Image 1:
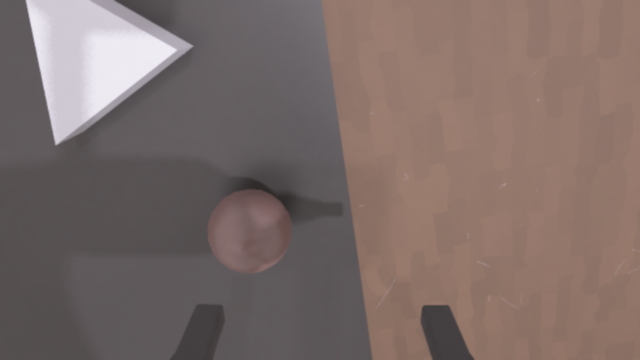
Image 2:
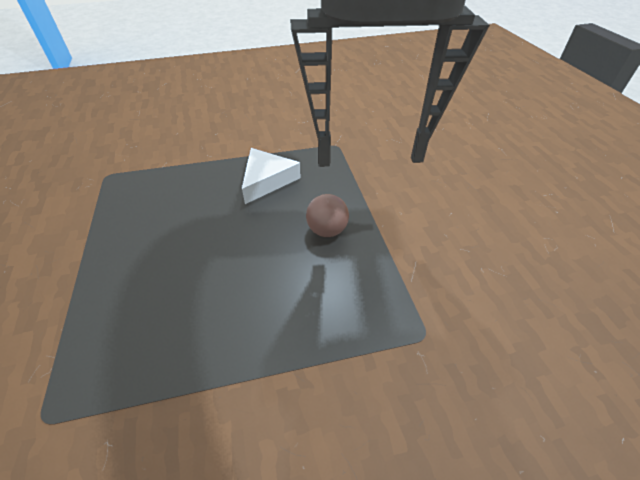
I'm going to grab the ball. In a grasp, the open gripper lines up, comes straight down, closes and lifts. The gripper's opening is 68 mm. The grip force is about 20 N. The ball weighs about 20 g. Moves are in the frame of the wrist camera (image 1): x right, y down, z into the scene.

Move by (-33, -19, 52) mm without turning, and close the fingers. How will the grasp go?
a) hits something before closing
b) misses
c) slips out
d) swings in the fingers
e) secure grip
e

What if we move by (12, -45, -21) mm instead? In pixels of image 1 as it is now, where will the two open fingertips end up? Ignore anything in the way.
(246, 185) and (478, 185)
